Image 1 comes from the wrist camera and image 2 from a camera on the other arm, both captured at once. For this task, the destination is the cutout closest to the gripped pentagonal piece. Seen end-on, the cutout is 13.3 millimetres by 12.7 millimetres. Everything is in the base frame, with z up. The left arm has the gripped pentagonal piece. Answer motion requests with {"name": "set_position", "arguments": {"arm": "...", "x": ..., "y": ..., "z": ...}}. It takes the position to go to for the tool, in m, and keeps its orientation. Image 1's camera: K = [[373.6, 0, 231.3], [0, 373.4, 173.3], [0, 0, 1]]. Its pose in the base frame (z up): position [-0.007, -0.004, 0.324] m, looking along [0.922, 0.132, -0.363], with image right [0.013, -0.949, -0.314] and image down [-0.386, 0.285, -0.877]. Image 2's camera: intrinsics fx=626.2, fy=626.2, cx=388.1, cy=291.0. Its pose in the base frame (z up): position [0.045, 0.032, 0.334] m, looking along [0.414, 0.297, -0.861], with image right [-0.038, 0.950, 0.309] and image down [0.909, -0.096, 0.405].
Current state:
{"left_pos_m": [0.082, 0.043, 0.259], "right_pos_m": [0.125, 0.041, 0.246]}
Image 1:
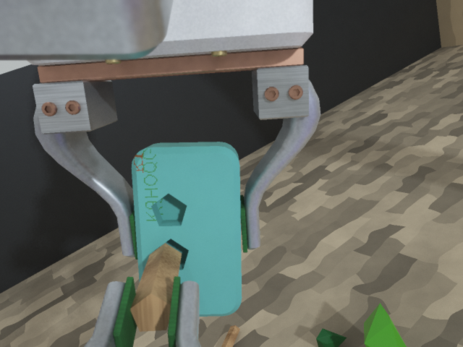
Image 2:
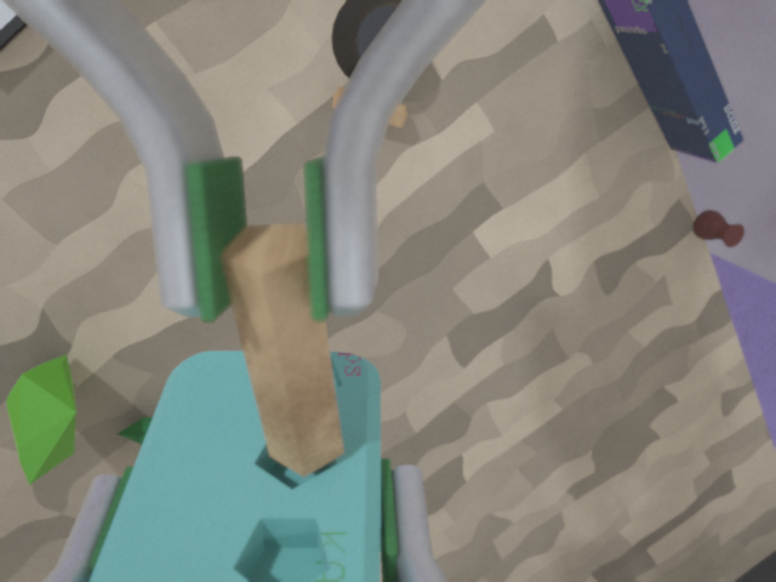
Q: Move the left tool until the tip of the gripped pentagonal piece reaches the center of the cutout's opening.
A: {"name": "set_position", "arguments": {"arm": "left", "x": 0.084, "y": 0.041, "z": 0.258}}
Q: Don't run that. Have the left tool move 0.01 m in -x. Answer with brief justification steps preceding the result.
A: Now at [0.082, 0.043, 0.259]
Move by [-0.010, 0.000, 0.000]
x: 0.082 - 0.010 = 0.072
y: 0.043 + 0.000 = 0.043
z: 0.259 + 0.000 = 0.259
Final answer: {"name": "set_position", "arguments": {"arm": "left", "x": 0.072, "y": 0.043, "z": 0.259}}
